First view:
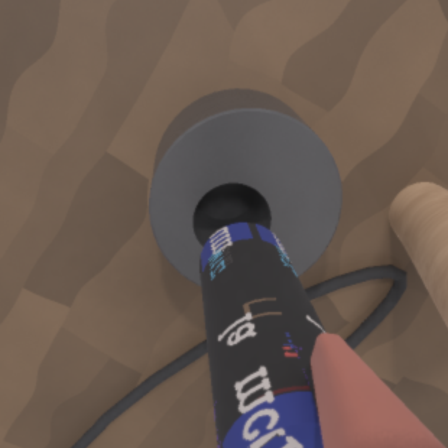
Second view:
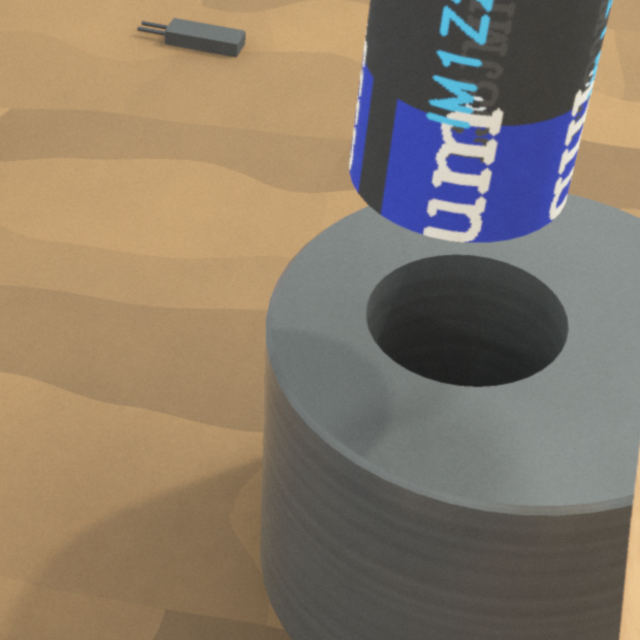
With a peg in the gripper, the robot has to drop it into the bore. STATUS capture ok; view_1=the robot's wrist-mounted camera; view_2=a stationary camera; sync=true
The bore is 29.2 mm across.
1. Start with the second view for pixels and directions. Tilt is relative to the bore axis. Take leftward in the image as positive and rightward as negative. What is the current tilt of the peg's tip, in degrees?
3°
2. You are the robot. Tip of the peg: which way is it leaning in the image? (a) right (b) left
b
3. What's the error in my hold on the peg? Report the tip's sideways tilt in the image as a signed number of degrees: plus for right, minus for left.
-3°
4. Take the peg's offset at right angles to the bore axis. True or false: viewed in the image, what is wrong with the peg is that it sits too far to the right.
False
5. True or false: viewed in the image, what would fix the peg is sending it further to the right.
True
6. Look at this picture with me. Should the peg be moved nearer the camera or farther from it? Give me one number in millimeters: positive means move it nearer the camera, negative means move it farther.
-4.4 mm
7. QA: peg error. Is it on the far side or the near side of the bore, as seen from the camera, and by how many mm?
Near side, 4.4 mm
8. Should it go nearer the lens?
No
